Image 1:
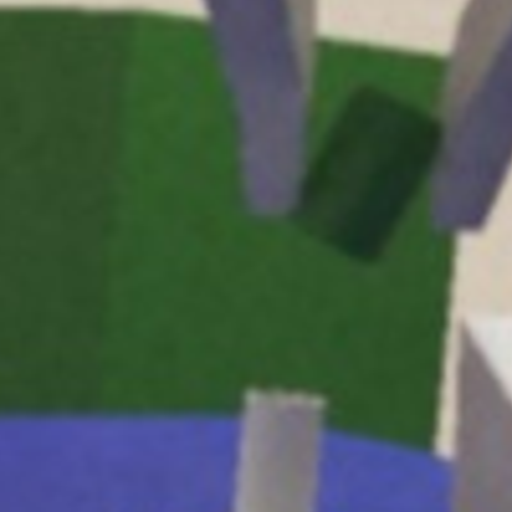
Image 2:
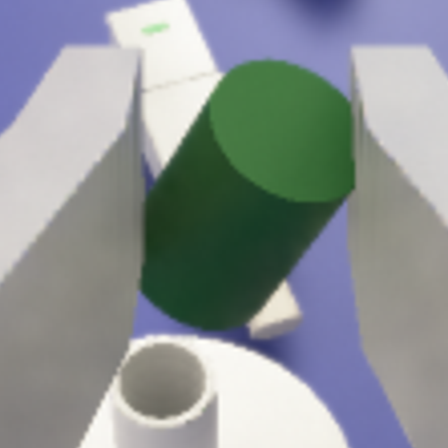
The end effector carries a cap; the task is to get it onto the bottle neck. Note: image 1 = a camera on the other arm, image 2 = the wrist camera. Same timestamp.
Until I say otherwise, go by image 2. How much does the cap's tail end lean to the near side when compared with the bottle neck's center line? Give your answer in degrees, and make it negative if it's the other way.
+3
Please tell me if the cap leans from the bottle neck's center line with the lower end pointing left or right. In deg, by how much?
Left, 22 deg
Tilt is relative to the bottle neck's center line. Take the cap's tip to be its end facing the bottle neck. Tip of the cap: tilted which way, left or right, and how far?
22° to the left
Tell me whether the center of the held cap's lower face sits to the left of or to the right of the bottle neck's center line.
Right
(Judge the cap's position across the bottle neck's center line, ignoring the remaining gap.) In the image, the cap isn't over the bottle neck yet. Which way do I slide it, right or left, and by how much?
Left, 4 mm
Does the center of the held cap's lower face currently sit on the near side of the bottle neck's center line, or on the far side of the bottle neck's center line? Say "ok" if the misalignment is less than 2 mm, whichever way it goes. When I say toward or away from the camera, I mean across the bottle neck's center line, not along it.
ok
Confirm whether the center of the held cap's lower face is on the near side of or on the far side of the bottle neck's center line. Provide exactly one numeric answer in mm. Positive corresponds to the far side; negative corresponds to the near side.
-1
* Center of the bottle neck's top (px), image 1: [285, 397]
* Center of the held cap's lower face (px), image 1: [329, 243]
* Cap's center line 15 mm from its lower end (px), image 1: [382, 144]
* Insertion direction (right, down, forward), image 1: [-0.09, 0.99, 0.04]
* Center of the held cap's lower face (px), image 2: [198, 262]
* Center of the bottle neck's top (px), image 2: [162, 380]
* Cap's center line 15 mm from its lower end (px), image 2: [262, 170]
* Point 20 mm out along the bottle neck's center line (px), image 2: [155, 260]
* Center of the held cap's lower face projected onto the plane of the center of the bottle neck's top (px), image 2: [202, 389]
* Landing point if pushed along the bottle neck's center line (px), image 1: [314, 400]
